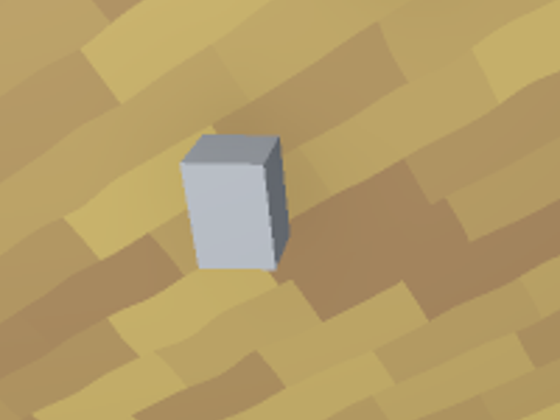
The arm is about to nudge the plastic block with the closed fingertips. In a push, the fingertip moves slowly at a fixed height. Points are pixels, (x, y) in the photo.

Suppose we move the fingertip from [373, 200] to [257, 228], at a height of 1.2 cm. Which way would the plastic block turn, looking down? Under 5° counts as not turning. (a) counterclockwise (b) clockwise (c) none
b
